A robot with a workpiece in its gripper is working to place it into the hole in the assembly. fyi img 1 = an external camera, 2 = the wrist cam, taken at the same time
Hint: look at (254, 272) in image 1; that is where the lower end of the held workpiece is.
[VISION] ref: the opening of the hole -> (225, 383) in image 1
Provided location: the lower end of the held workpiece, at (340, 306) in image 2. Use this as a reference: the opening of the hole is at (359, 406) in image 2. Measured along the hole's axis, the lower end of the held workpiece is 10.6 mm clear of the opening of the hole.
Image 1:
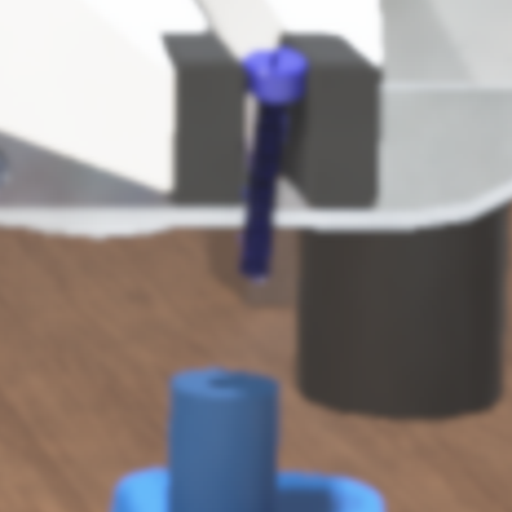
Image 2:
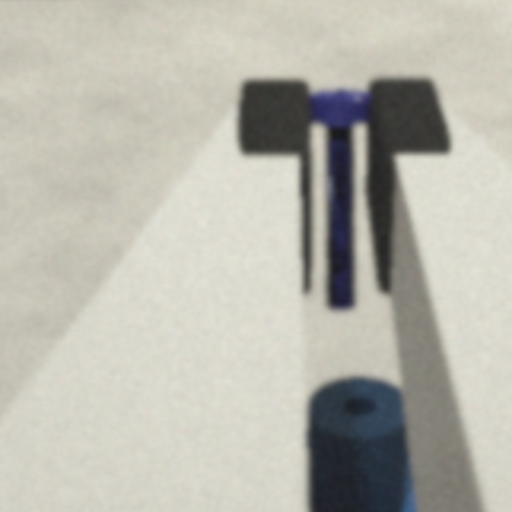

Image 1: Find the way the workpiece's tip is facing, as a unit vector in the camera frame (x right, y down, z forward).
[-0.06, 0.94, 0.34]
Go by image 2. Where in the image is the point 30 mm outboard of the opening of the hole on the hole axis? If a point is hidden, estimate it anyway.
(367, 131)
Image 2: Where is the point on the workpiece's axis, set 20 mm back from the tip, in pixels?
(339, 100)
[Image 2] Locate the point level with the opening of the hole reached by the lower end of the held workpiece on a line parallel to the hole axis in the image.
(338, 393)
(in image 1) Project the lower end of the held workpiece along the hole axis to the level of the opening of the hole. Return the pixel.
(250, 389)
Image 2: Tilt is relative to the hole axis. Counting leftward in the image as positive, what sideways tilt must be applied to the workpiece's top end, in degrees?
-1.5°
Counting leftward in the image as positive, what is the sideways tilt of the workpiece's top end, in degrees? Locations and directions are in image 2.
1.5°
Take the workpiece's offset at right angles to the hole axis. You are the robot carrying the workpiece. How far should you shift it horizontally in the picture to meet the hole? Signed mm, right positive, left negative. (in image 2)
+2.0 mm
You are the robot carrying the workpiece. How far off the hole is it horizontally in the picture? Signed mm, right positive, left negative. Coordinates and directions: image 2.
-2.0 mm
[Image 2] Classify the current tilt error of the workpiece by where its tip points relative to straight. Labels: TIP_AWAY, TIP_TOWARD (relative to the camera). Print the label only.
TIP_TOWARD
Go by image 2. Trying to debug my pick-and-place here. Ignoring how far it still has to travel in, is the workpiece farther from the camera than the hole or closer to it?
Farther
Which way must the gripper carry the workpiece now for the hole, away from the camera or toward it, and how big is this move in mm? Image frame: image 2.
Toward the camera, 1.9 mm.
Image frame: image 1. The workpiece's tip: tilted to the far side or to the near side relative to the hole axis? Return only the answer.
Far side
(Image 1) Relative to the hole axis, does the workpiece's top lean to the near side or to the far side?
Near side
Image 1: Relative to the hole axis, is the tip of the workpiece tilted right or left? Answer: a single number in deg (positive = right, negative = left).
-3.0
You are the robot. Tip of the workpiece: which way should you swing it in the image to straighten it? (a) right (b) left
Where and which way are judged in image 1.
a
